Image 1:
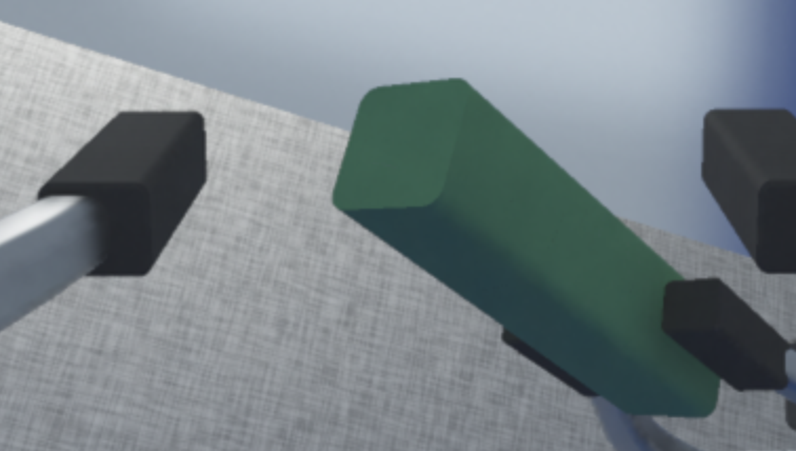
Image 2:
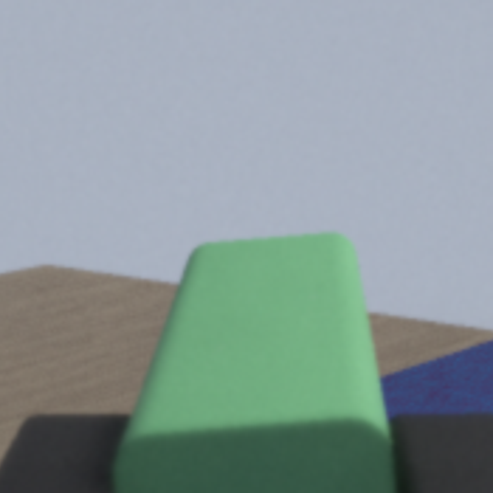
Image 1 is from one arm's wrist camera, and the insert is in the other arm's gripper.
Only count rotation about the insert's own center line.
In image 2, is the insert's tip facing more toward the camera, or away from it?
away
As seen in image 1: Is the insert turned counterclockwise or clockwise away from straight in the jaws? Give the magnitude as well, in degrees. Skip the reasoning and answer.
clockwise, 5°
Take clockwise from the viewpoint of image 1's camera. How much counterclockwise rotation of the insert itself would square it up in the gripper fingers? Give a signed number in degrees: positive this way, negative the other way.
5
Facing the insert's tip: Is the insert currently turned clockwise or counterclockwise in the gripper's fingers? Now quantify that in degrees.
clockwise, 5°
